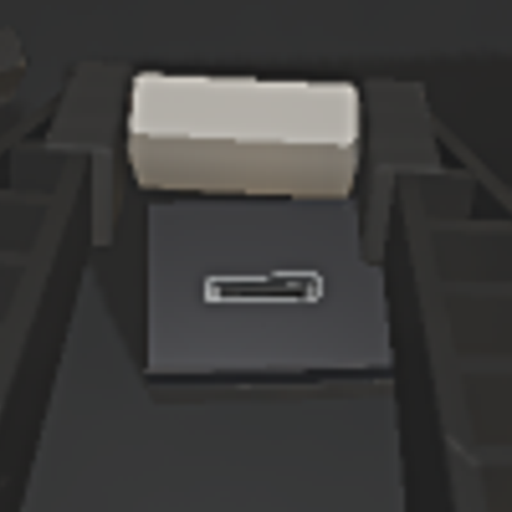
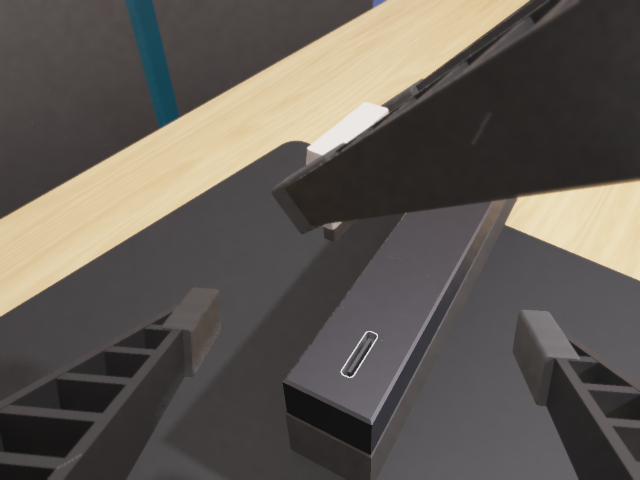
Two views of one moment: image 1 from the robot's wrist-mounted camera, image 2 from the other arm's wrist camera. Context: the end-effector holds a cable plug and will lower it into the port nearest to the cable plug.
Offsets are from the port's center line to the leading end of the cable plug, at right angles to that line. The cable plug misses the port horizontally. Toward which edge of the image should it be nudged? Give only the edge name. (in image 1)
right
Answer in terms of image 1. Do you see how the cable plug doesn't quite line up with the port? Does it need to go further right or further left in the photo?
It needs to go further right.
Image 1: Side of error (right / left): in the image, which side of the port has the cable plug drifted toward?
Left
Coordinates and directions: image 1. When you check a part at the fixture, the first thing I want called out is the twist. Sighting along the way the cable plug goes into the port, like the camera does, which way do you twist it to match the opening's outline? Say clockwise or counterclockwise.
counterclockwise
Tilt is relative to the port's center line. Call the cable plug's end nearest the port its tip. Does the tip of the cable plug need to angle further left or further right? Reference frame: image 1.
Further left
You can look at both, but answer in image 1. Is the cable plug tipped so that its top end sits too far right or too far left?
left
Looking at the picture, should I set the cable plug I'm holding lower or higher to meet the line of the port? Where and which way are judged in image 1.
lower
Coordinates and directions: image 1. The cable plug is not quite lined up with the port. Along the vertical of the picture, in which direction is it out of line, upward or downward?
Upward
